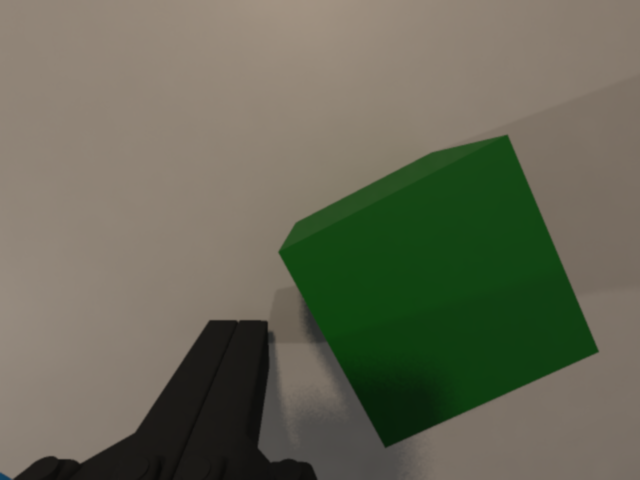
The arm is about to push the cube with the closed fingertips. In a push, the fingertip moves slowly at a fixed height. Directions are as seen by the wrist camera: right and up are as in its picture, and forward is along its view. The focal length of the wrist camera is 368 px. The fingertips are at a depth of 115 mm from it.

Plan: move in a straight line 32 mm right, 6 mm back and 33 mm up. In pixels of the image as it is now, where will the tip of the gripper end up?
(342, 237)

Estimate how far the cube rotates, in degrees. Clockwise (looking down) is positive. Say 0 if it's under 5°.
23

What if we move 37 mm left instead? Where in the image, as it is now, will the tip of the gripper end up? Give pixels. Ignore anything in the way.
(122, 344)

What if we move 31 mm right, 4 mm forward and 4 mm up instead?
(339, 327)

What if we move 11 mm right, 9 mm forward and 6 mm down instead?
(279, 354)

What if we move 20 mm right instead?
(304, 344)
